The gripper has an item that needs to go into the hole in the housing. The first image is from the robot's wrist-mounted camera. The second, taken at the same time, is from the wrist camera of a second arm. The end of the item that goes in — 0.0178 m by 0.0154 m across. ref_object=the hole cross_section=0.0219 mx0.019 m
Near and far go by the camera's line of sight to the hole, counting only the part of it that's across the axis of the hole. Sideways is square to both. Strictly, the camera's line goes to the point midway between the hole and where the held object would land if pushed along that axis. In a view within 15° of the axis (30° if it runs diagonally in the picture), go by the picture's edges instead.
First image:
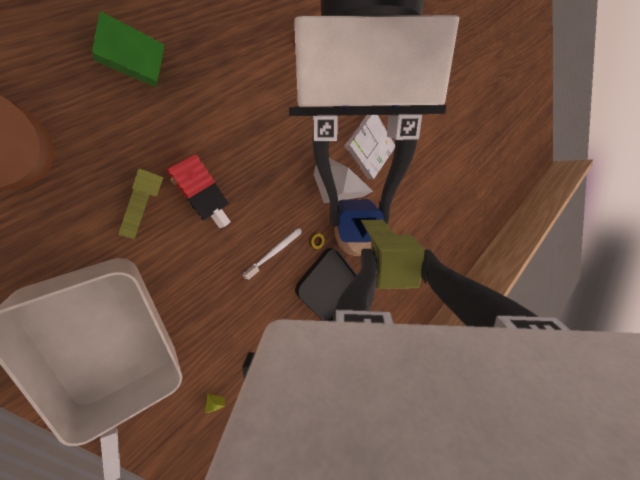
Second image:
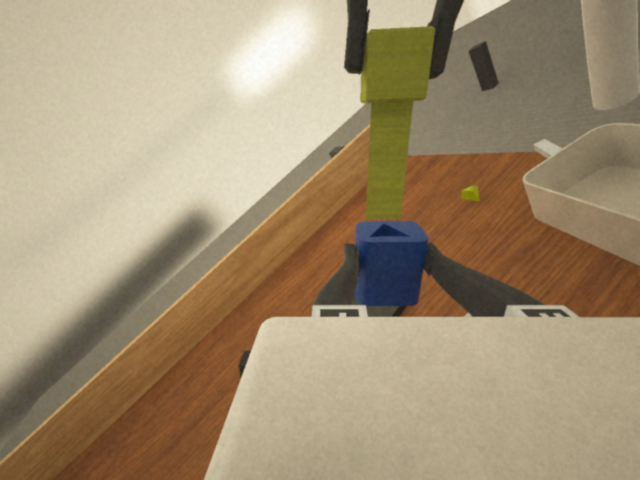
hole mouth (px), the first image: (363, 224)
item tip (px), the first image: (371, 225)
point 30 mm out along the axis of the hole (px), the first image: (370, 237)
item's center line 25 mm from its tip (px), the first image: (378, 236)
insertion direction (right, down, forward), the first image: [-0.02, -0.37, 0.93]
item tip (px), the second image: (381, 215)
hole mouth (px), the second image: (387, 231)
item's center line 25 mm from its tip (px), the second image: (384, 167)
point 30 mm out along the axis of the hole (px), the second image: (392, 177)
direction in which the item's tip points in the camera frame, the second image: [0.03, 0.90, 0.44]
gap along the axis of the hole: 10.7 mm
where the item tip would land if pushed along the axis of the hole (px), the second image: (380, 233)
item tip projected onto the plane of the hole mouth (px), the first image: (369, 221)
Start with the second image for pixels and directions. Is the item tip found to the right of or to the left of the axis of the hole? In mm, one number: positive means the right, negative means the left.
-3.9
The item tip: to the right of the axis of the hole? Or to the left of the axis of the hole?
left
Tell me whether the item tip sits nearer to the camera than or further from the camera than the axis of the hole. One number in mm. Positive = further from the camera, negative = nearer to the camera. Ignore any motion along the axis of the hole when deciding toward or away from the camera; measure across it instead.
-3.4
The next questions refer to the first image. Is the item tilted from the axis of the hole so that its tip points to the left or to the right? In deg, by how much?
0°
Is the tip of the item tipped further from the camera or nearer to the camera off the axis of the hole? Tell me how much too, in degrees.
0°
